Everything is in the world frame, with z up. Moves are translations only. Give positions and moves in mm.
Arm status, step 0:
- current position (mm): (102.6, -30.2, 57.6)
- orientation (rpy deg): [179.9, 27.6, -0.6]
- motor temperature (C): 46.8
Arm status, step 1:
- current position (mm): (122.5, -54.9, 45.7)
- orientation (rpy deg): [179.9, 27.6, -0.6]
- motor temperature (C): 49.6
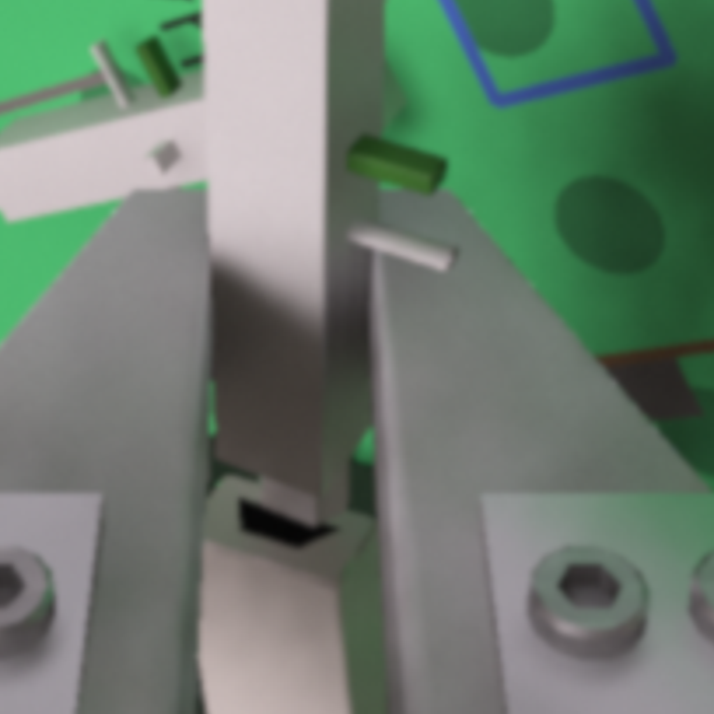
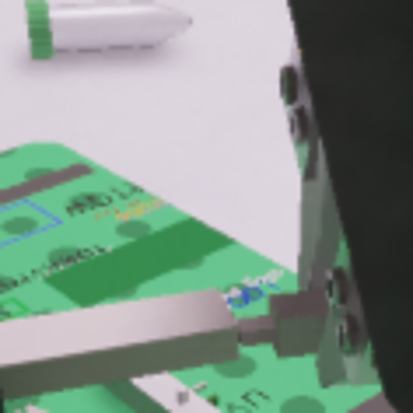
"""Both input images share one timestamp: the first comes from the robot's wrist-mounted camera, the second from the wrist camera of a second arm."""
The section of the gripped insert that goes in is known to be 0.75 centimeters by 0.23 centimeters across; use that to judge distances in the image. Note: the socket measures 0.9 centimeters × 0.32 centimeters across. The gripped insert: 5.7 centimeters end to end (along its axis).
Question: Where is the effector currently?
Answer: (122.5, -54.9, 45.7)
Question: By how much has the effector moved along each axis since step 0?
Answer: (19.9, -24.7, -11.9)
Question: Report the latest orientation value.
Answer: [179.9, 27.6, -0.6]
